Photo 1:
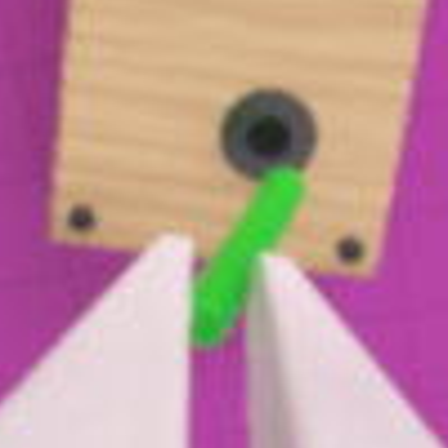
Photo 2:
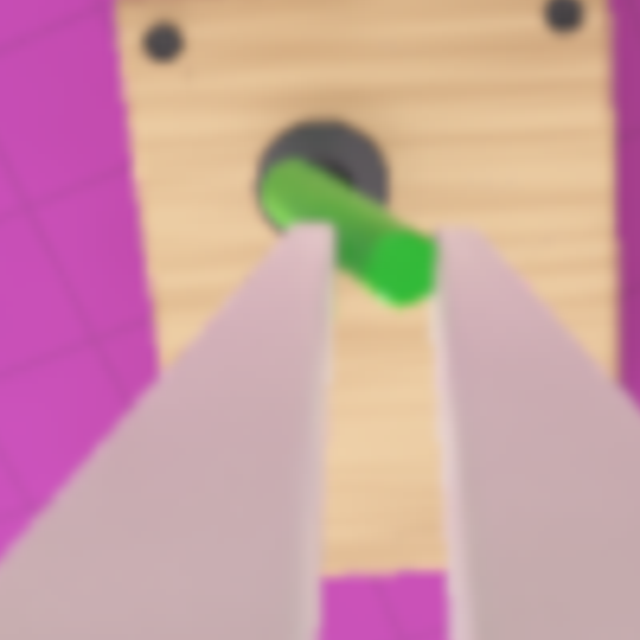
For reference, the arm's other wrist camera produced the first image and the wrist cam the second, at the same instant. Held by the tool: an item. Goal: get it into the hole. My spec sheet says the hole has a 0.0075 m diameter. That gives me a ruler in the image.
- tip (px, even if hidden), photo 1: (286, 186)
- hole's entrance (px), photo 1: (268, 137)
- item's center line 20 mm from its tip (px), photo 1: (249, 246)
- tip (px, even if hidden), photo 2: (291, 191)
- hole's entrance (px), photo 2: (322, 187)
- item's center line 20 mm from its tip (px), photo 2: (339, 224)
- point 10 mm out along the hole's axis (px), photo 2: (319, 217)
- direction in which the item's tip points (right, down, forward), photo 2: [-0.25, -0.16, 0.95]
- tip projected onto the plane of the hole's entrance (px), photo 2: (296, 157)
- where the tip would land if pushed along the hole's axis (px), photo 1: (281, 162)

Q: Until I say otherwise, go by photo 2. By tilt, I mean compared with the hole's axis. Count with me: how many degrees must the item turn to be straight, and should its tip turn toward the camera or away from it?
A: 11.7 degrees, toward the camera.

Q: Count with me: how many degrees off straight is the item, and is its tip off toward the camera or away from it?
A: 11.7 degrees, away from the camera.

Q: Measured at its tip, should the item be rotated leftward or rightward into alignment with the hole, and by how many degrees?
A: Rightward, 15.2°

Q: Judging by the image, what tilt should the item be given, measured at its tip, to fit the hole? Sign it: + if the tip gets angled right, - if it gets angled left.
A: 15.2°

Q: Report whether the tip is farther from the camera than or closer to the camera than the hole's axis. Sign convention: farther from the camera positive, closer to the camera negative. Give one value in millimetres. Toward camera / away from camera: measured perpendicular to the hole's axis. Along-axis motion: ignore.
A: -3

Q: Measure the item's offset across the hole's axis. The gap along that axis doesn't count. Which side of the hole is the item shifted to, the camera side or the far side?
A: The camera side, 3 mm.

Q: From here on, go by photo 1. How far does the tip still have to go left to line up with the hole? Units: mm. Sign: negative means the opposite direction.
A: 1

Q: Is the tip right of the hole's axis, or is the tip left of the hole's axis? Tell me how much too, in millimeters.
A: 1 mm right
